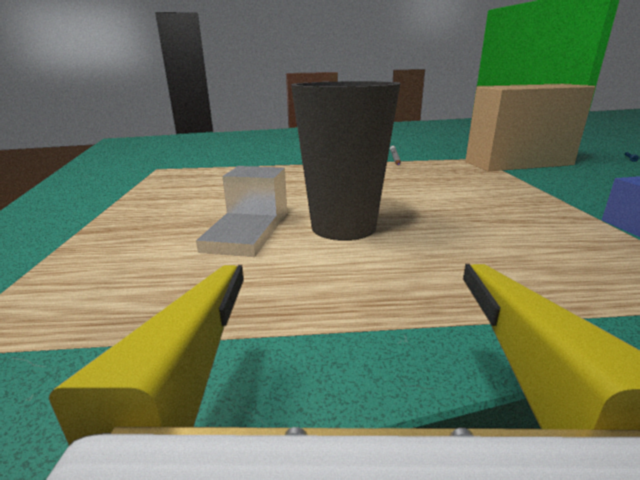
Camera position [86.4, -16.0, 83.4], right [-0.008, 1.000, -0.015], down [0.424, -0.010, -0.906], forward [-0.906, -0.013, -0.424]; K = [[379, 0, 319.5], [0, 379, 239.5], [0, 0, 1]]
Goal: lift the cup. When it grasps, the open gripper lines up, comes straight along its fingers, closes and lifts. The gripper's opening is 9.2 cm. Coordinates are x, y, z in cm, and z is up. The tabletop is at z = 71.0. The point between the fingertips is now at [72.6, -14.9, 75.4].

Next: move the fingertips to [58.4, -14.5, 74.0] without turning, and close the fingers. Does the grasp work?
Yes.

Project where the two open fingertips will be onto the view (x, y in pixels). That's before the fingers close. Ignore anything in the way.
[284, 196] and [403, 195]

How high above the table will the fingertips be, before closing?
3.0 cm

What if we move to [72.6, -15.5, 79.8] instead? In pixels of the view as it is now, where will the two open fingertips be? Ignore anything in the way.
[215, 169] and [464, 166]

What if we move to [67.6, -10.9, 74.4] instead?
[334, 241] and [503, 240]
